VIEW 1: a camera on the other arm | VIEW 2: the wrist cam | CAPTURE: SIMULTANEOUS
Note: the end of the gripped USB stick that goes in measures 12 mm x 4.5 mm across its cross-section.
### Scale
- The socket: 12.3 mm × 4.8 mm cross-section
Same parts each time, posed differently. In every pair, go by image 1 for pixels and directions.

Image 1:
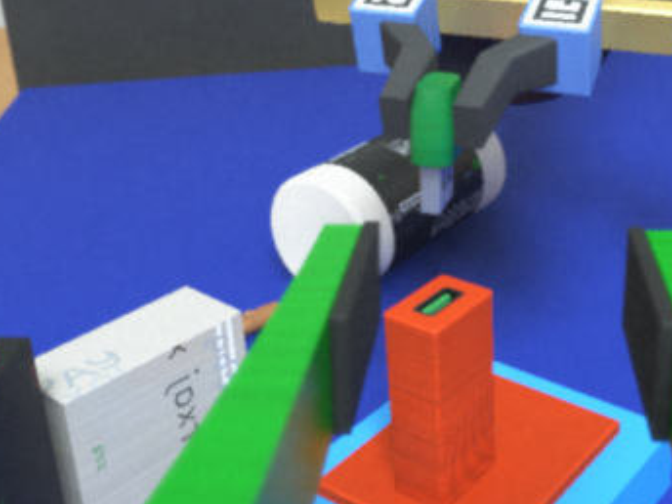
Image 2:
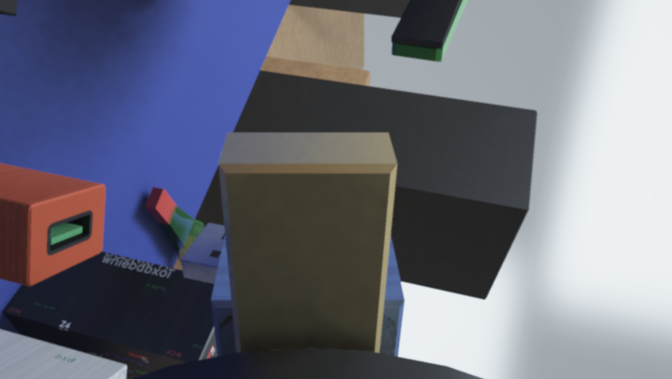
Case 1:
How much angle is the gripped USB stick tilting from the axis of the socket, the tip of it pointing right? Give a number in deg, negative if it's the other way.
-3
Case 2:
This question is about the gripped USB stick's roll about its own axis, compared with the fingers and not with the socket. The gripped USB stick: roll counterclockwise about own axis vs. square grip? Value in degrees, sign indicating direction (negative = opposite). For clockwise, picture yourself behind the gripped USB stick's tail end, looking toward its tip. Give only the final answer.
3
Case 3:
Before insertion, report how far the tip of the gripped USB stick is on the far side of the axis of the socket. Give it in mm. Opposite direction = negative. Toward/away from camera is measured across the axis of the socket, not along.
-2.2
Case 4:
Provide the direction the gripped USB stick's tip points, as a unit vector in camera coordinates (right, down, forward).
[-0.03, 0.94, 0.35]
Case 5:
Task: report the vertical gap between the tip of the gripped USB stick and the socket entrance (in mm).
27.0

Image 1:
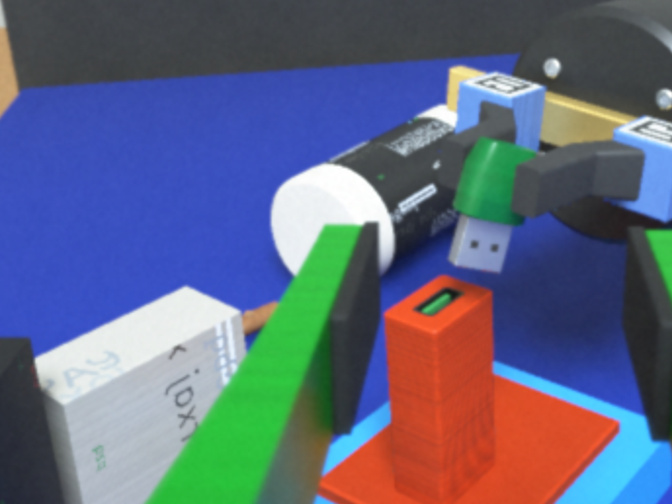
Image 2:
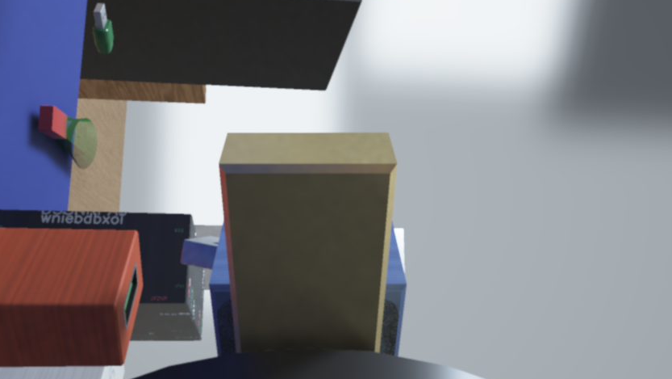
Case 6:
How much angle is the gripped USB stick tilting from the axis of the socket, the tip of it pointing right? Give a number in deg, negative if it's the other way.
-17
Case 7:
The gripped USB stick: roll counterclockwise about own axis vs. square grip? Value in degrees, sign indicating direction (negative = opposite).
-31
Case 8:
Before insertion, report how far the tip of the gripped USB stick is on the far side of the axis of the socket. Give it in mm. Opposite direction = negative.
-7.5
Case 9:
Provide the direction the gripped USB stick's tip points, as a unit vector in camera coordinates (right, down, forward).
[-0.27, 0.96, 0.09]
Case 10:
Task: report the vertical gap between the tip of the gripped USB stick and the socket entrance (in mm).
13.0

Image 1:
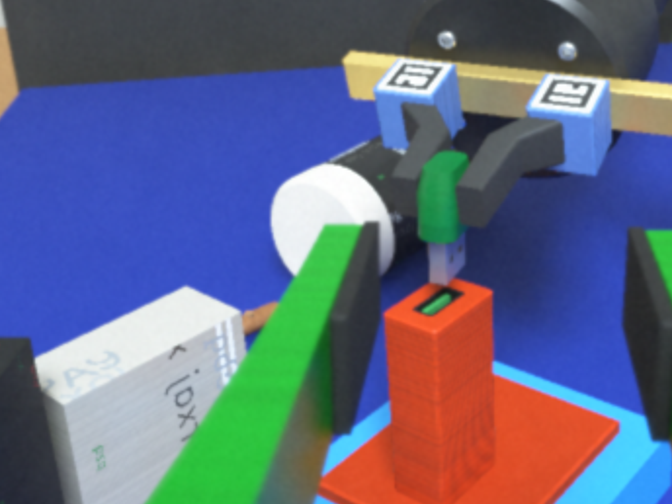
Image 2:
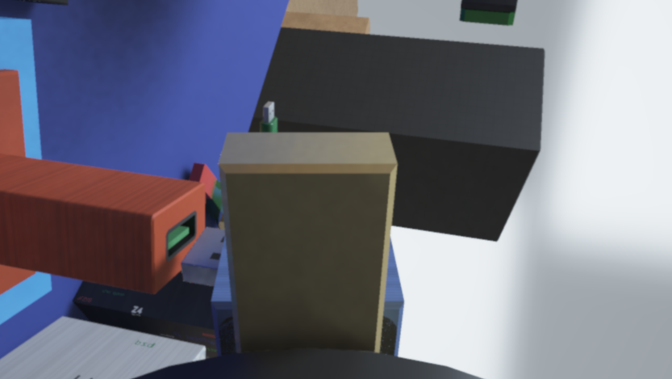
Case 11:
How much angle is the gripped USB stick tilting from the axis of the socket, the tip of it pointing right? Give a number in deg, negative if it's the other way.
-1
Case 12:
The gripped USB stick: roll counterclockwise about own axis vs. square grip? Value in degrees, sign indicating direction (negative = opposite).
0
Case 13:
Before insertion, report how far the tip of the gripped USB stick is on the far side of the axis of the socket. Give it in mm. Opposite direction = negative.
4.6
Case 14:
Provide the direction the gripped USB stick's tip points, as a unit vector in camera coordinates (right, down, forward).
[0.00, 0.93, 0.36]
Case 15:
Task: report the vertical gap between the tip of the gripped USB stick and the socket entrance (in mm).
5.1

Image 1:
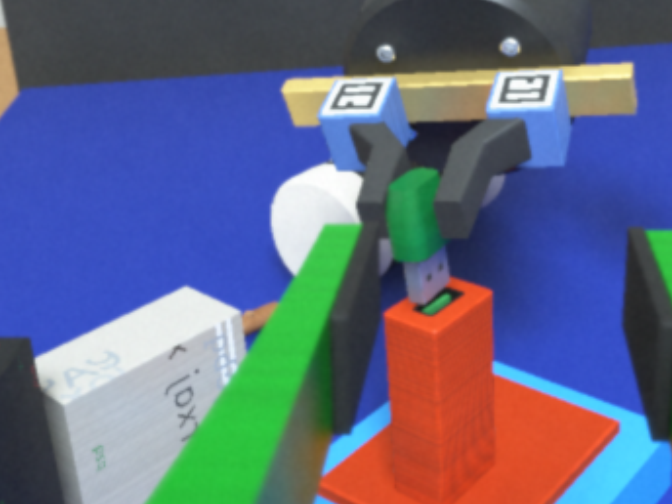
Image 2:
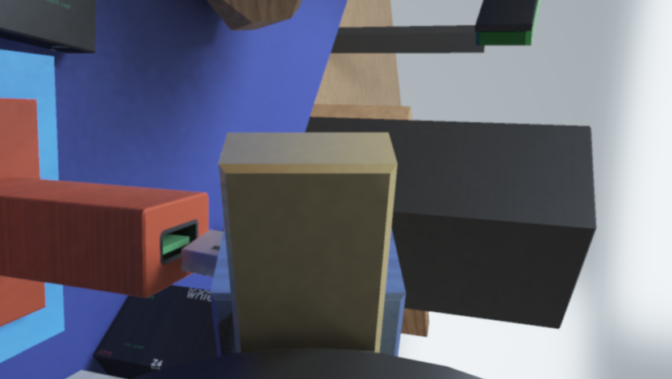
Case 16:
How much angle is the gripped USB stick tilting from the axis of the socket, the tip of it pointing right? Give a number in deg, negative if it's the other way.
5
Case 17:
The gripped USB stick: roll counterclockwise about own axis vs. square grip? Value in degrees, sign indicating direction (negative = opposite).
-16
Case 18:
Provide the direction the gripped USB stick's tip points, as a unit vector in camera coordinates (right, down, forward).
[0.11, 0.93, 0.34]
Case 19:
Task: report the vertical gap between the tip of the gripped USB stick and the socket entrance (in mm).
2.7
